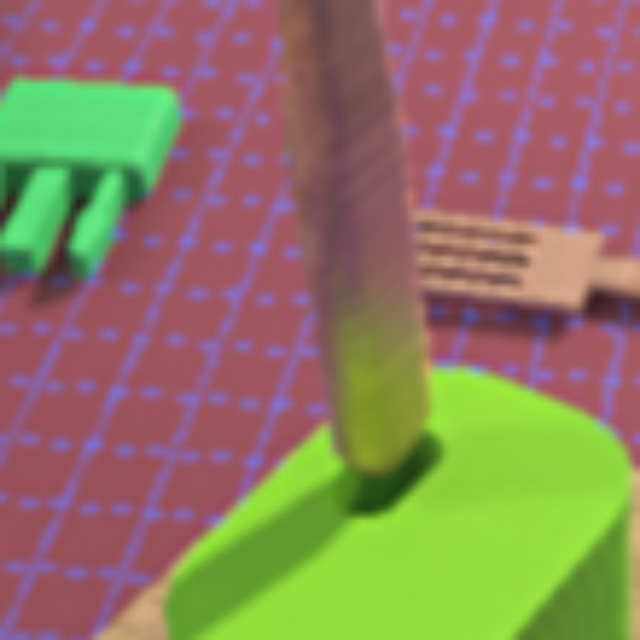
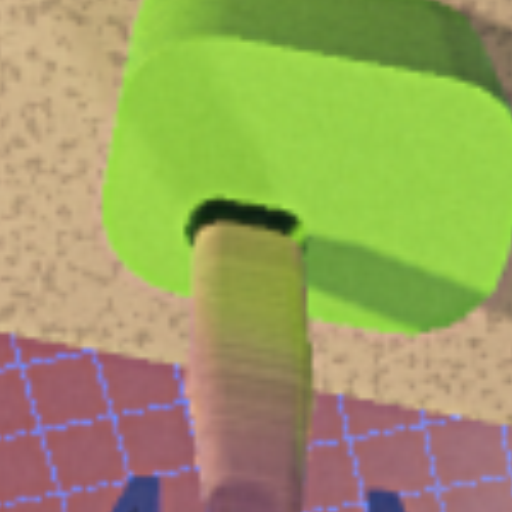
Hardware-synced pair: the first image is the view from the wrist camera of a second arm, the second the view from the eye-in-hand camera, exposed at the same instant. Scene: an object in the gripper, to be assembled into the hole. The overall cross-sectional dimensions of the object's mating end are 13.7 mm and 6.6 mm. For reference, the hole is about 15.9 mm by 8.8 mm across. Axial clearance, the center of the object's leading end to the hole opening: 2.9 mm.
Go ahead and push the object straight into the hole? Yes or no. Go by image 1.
Yes. It's lined up and straight, so guide it straight in.
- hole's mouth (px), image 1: [385, 470]
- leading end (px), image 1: [386, 453]
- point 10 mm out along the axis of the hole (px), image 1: [377, 402]
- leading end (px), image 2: [247, 240]
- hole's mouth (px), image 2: [246, 234]
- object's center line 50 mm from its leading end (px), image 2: [252, 440]
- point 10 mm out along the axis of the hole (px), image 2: [247, 267]
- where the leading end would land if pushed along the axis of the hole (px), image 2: [247, 231]
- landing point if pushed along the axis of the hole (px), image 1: [389, 472]
